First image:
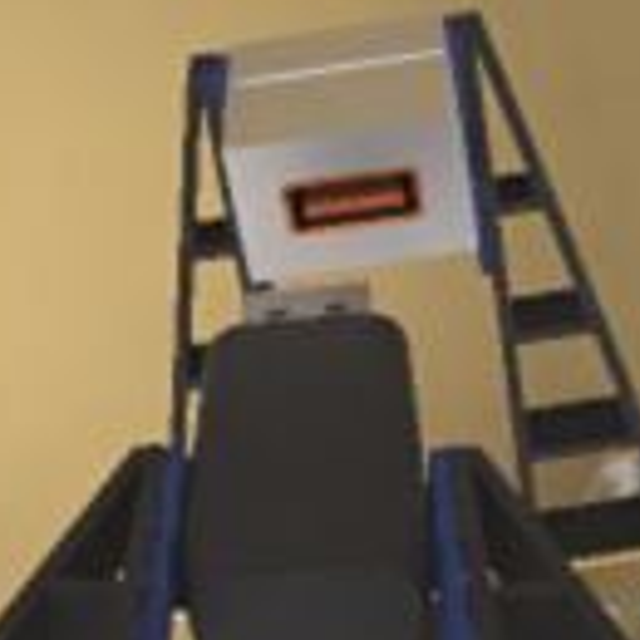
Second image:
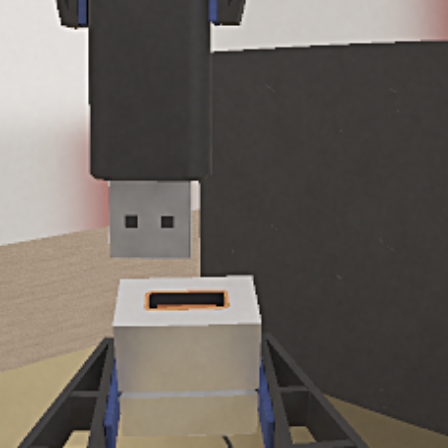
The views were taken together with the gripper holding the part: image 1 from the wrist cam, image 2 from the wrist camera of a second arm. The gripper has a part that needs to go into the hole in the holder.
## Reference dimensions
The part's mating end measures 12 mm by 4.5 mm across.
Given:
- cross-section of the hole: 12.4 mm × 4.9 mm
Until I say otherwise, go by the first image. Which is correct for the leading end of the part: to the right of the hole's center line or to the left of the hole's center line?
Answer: Left

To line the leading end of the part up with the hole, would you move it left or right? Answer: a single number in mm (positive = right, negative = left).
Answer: 4.5

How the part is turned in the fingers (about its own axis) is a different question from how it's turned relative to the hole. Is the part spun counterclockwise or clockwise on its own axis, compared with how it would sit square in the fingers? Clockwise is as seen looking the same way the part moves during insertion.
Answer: Counterclockwise

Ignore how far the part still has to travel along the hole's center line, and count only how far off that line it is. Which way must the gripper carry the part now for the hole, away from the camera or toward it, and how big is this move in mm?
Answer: Toward the camera, 5.1 mm.

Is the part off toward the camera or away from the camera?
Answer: away from the camera

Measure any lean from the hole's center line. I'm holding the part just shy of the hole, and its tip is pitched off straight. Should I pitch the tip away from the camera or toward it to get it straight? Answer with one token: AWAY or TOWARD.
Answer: TOWARD

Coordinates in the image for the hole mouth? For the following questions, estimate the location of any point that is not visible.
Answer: (352, 201)

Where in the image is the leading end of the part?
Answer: (308, 308)

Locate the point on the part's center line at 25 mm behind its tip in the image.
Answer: (307, 432)

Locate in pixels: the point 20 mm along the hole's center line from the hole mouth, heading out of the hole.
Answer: (359, 322)

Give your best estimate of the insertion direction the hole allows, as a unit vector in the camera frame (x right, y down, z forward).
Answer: [0.02, -0.45, 0.89]

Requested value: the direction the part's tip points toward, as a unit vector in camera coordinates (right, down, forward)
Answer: [0.04, -0.25, 0.97]

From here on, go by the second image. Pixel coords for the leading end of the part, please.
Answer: (151, 255)

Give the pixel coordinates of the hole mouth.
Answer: (186, 300)

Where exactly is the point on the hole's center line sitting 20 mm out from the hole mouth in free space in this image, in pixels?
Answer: (183, 185)

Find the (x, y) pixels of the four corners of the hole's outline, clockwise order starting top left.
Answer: (149, 293), (223, 291), (225, 306), (147, 308)

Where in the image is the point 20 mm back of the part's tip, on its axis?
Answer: (150, 122)

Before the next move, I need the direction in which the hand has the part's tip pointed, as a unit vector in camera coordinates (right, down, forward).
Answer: [0.00, 0.99, 0.11]

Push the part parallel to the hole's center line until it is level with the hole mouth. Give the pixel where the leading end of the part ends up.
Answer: (154, 314)

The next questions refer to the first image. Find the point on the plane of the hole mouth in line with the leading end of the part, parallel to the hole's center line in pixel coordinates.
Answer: (308, 246)

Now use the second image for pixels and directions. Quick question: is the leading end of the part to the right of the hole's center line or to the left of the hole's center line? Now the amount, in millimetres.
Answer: 5.3 mm left

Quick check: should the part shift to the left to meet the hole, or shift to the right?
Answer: It should shift to the right.
